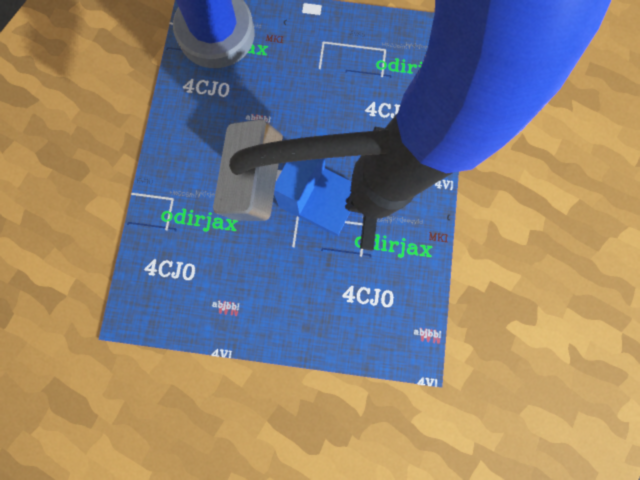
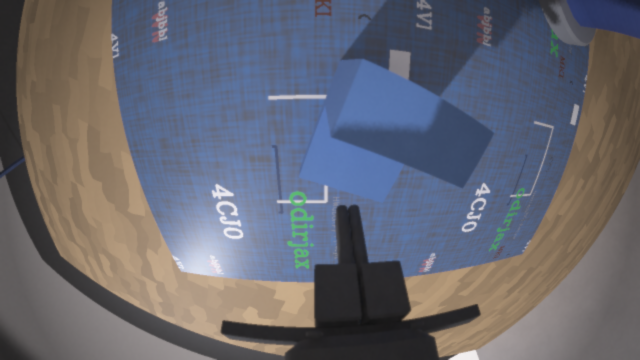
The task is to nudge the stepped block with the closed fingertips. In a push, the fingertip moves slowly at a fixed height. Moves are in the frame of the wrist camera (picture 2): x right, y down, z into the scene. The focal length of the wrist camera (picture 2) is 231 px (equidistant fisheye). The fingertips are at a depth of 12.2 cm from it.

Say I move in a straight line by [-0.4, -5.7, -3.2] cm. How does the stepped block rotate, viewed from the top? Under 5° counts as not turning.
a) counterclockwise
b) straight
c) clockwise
c

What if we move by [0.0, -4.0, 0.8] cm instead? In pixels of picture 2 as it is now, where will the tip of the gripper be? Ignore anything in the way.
[345, 143]

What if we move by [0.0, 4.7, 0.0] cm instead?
[344, 294]
